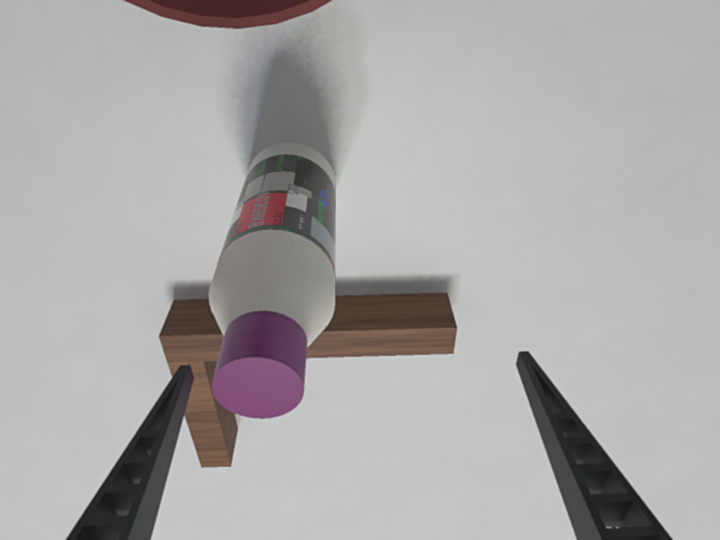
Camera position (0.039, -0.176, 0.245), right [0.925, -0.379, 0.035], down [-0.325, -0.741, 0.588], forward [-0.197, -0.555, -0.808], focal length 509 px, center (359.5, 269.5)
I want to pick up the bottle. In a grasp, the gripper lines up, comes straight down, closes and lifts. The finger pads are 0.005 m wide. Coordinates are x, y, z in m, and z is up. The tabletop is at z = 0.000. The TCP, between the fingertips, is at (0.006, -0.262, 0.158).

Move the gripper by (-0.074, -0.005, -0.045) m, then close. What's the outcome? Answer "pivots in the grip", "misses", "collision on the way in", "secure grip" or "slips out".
collision on the way in
